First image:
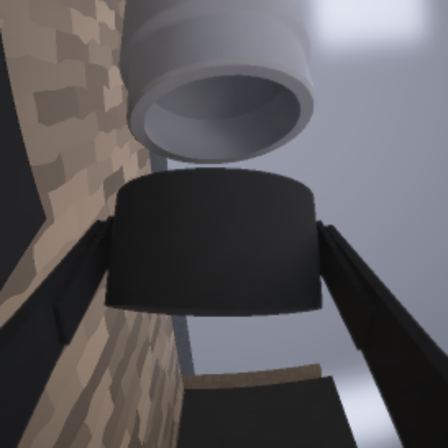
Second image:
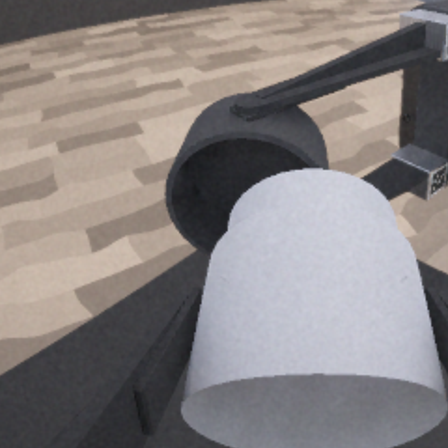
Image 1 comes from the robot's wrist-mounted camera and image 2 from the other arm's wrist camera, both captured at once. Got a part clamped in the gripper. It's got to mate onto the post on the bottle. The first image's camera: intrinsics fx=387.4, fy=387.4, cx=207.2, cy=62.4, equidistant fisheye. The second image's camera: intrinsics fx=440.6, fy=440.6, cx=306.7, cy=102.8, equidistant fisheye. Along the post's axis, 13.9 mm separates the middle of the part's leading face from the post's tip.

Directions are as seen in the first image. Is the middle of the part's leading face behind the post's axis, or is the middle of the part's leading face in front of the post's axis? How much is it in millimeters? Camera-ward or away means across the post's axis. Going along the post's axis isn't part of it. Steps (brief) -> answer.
The first image: leading end at x=215, y=205, post at x=223, y=124
The second image: leading end at x=247, y=207, post at x=312, y=232
Let g be the gap along the axis, d the offset away from the first image's camera, and s the offset to the right in the first image
s ≈ -4.3 mm
In the first image it looks 22.1 mm out along the axis: 0.86 g + 0.51 d + 0.01 s = 22.1
In the second image it looks -20.2 mm across the axis (right is positive): -1.0 d + 0.07 s = -20.2
Solving: g = 13.9 mm, d = 19.9 mm
=> 19.9 mm behind

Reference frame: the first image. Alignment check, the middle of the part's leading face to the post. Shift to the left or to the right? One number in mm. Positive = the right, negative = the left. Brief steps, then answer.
Leading end at x=215, y=205, post at x=223, y=124
Gap along the axis ≈ 13.9 mm
Pushed straight on, it lands at x=210, y=160
Its miss has a component of 16.2 px to the left
Scale that way ≈ 3.74 px/mm
Offset = 16.2 / 3.74 = 4.3 mm
=> 4.3

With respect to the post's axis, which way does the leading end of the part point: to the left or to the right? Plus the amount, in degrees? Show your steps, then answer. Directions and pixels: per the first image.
Leading end at x=215, y=205
20 mm back along its center line: x=214, y=277
If it were straight, that would be at x=221, y=276
The difference has a component of 8.0 px to the left
At about 3.94 px/mm, that's 8.0 / 3.94 = 2.0 mm
Its tail end leans asin(2.0 / 20) = 6° that way, so its leading end points to the right
=> 6° right

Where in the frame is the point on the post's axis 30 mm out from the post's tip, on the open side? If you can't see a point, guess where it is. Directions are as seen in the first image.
x=237, y=243

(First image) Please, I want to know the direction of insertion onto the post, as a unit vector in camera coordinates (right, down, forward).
[-0.08, -0.76, 0.65]

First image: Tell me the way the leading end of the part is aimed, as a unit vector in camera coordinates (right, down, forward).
[0.02, -0.78, 0.63]

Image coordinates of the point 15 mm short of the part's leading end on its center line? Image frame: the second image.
x=251, y=181

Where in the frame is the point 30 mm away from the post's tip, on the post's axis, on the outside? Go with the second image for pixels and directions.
x=311, y=168

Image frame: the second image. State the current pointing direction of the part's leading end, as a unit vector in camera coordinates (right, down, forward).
[0.02, 0.39, -0.92]

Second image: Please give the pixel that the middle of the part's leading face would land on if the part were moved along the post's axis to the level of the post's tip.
x=242, y=239
